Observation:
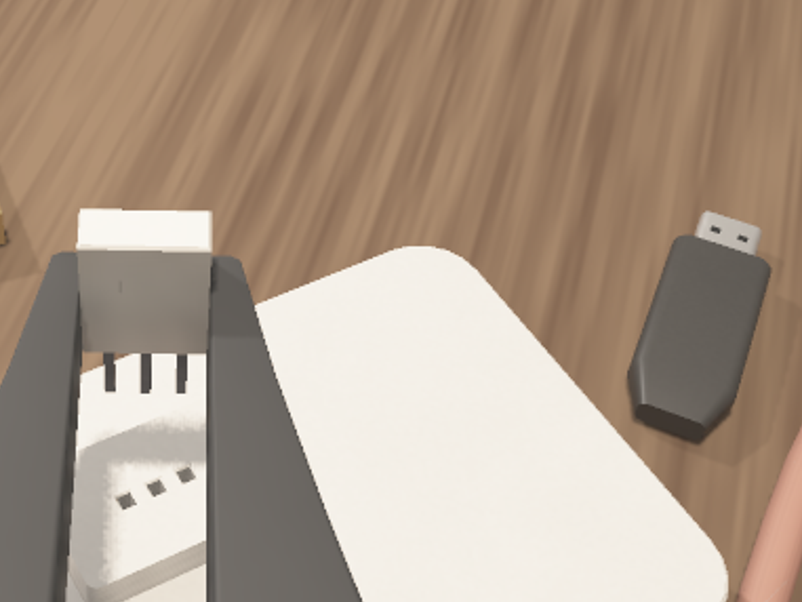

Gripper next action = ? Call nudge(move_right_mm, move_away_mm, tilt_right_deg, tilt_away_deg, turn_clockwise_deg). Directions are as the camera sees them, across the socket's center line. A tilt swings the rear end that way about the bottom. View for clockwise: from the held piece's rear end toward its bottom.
nudge(1.3, -2.9, 0, 3, -29)
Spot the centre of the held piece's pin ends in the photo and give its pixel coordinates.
(145, 388)
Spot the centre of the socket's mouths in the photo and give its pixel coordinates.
(156, 487)
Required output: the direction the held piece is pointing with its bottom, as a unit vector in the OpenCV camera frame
[-0.01, 0.62, 0.78]
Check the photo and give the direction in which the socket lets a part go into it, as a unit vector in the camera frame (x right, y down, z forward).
[-0.02, 0.66, 0.75]
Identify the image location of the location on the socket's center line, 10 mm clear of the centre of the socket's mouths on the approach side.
(157, 431)
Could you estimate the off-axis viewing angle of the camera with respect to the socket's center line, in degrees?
33.2
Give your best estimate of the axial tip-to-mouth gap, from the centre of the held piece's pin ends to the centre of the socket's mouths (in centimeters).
1.31
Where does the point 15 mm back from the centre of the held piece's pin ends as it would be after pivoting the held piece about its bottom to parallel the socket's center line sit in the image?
(146, 290)
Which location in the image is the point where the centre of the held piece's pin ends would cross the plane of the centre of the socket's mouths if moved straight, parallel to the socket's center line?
(144, 463)
